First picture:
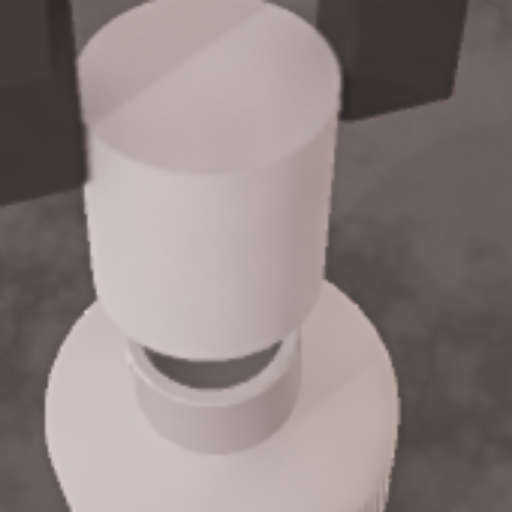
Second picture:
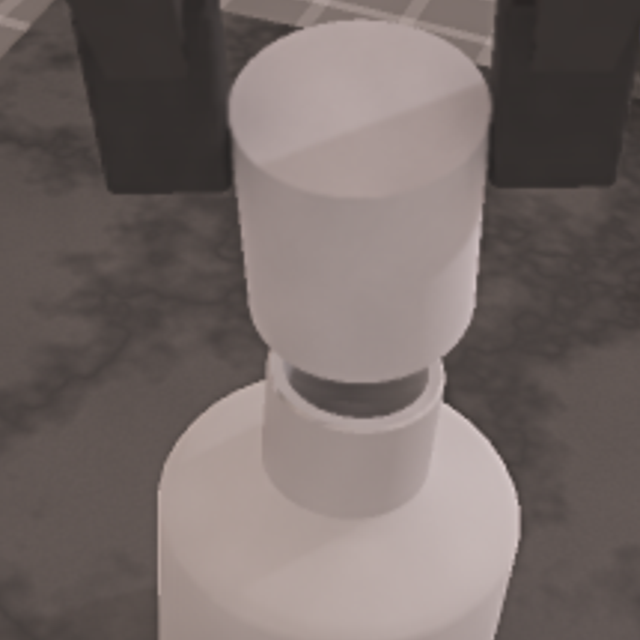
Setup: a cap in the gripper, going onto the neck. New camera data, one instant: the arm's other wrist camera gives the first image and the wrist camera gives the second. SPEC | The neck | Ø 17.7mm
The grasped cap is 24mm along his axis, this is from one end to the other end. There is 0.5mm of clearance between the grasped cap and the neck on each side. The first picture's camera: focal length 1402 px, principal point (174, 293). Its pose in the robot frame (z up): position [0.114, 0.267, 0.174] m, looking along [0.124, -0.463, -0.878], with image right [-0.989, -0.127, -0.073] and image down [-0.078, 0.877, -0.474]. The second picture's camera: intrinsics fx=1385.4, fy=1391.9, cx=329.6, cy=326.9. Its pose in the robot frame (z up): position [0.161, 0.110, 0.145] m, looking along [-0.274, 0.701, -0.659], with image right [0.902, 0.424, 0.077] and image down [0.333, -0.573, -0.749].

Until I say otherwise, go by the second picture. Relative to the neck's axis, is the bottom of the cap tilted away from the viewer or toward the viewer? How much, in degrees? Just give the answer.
10° away
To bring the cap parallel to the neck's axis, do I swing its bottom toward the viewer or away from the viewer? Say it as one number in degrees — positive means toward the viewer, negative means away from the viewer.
10
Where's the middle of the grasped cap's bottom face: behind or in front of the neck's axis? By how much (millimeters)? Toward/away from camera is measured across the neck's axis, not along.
1 mm in front
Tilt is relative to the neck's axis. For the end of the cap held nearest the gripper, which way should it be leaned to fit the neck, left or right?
right
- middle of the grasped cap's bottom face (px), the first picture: (208, 270)
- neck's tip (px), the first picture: (211, 322)
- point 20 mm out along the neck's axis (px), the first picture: (199, 216)
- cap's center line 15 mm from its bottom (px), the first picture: (207, 155)
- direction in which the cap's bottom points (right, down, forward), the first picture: [0.03, 0.63, 0.77]
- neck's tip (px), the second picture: (356, 366)
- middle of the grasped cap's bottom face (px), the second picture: (361, 294)
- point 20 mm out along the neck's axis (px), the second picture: (376, 202)
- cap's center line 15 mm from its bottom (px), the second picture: (360, 180)
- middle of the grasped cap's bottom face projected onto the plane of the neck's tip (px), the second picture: (352, 369)
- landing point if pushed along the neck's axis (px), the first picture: (213, 317)
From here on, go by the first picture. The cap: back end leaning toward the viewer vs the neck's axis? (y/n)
no
